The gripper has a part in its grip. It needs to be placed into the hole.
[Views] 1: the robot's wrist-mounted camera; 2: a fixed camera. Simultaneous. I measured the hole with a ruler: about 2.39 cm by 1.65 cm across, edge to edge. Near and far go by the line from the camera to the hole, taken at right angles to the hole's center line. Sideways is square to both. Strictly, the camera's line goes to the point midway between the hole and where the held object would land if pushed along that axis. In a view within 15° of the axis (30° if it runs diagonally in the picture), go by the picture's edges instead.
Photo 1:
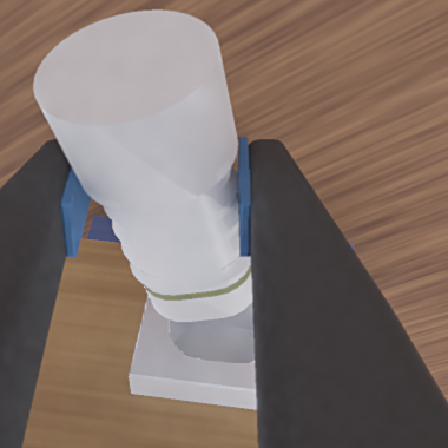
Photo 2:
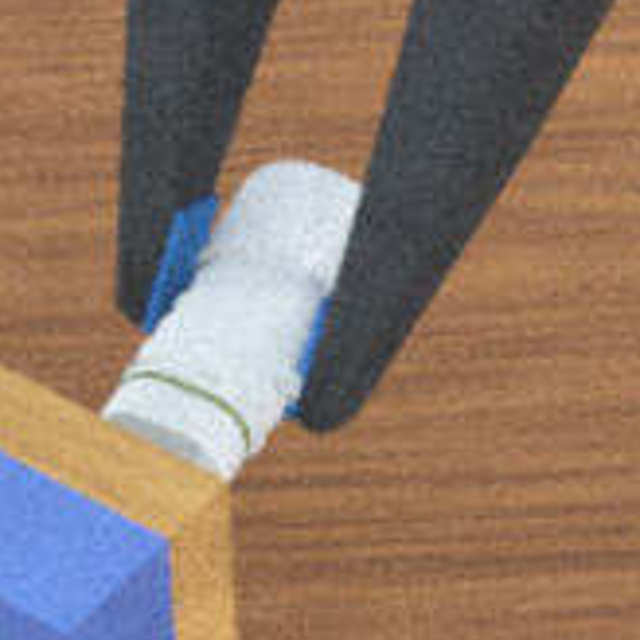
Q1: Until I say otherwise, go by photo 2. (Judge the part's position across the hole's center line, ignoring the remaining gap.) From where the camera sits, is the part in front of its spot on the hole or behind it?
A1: behind

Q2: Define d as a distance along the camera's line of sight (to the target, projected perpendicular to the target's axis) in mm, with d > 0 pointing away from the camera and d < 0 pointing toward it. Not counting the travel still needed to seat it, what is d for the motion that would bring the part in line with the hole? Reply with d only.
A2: -1.9

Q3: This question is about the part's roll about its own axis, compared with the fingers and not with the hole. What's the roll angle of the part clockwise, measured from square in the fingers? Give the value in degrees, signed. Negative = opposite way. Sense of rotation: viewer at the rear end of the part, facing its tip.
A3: +0.2

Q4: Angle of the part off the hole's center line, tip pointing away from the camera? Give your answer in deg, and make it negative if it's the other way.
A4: -6.8

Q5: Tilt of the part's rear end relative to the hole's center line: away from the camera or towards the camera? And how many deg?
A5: away, 6.8°

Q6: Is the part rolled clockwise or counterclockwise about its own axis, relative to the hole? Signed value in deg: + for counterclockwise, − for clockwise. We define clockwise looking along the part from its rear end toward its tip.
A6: +7.9

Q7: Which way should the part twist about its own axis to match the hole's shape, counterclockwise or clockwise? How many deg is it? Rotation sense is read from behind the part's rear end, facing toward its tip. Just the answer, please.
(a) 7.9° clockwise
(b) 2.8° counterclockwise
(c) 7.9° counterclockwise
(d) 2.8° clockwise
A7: a

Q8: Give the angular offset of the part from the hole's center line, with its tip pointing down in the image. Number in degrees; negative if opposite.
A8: +9.5

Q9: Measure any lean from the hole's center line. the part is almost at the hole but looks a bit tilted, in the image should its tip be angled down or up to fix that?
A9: its tip should be angled up.
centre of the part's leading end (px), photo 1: [205, 289]
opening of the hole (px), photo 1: [223, 327]
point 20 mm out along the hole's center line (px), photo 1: [223, 273]
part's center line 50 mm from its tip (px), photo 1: [143, 115]
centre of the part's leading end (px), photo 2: [157, 457]
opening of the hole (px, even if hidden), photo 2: [121, 518]
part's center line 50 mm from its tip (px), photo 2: [292, 269]
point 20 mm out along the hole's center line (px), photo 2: [200, 445]
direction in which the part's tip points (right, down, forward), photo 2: [-0.42, 0.57, -0.71]
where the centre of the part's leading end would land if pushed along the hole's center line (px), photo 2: [103, 507]
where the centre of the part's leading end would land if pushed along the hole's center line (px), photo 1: [206, 325]

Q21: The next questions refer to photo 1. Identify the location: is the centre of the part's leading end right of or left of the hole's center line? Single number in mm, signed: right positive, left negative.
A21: -3.6

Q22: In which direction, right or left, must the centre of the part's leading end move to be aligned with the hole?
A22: right
